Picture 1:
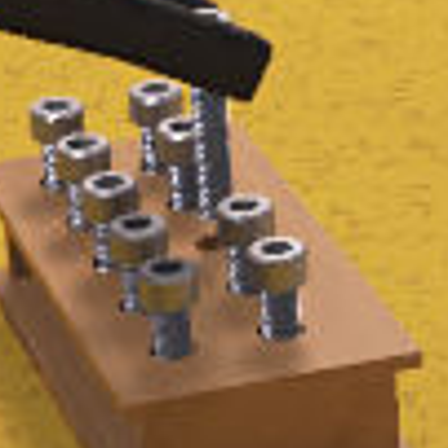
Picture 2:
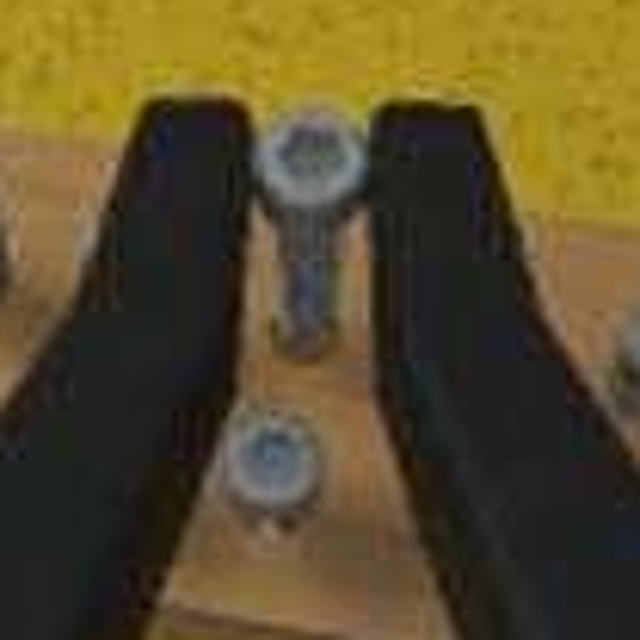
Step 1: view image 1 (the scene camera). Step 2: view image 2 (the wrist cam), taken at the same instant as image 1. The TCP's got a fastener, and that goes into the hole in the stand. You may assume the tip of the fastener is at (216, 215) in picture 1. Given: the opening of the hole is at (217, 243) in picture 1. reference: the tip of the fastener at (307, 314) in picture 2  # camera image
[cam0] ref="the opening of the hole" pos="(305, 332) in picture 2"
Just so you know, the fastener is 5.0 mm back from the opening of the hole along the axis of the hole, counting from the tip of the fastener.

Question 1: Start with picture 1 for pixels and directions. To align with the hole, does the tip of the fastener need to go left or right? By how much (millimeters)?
left, 0.1 mm
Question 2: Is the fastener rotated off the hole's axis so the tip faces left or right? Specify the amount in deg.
0.0°
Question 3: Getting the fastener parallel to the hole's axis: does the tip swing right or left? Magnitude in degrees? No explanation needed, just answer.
0.0°
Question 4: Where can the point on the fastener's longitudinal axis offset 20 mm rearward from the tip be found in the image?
(209, 101)
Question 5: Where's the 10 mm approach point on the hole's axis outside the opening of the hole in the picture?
(214, 187)
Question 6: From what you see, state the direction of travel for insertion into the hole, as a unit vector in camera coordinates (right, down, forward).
[0.06, 0.88, 0.46]
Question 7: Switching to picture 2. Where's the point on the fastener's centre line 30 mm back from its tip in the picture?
(310, 180)
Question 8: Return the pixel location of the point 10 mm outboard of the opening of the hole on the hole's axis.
(306, 296)
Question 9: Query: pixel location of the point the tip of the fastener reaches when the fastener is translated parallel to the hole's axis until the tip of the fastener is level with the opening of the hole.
(306, 332)
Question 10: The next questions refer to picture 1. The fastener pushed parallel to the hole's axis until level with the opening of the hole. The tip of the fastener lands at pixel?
(218, 243)
